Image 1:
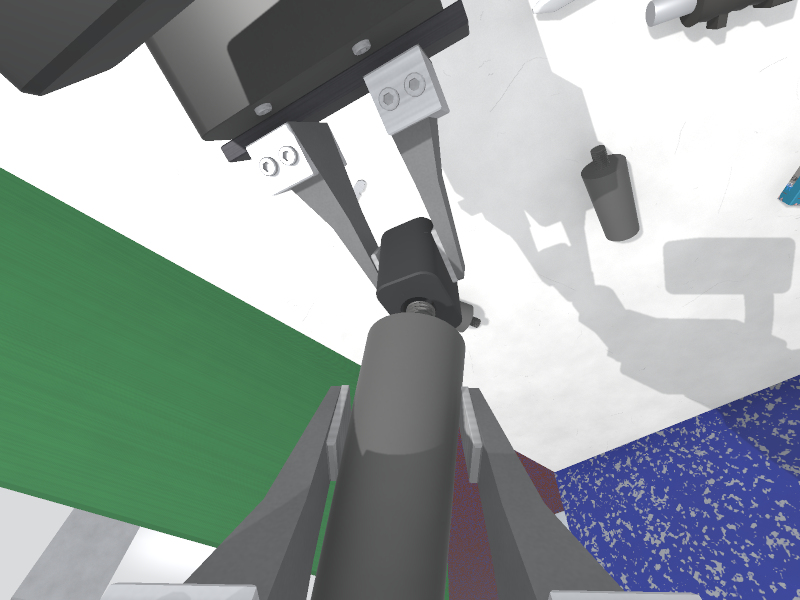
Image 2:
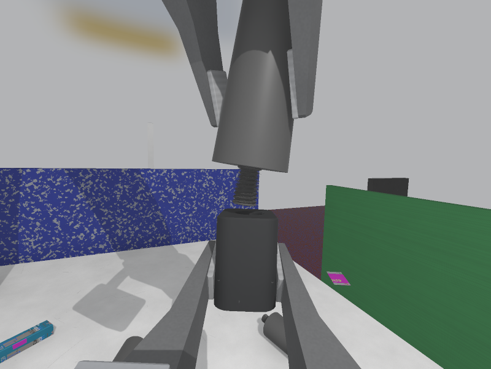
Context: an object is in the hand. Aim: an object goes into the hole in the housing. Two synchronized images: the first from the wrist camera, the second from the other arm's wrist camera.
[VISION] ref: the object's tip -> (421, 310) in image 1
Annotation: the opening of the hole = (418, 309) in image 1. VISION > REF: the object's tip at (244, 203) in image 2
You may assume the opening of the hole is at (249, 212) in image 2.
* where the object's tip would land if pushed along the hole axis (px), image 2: (243, 213)
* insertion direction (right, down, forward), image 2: [-0.03, 1.00, -0.02]
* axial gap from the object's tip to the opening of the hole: 4 mm
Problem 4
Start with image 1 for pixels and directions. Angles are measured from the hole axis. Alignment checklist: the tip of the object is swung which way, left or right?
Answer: right
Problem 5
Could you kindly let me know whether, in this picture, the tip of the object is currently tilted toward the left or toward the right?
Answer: The tip is tilted toward the right.
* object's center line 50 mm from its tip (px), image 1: (397, 464)
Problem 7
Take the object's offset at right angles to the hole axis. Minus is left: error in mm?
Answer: 1 mm
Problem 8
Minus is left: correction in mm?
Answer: -1 mm
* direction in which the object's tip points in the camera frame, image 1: [0.14, -0.70, 0.70]
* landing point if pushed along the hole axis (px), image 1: (420, 302)
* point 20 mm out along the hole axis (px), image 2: (251, 164)
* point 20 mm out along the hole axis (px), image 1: (419, 357)
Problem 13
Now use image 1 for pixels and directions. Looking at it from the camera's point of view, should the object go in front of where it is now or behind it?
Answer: behind
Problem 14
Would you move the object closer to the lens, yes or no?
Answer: No
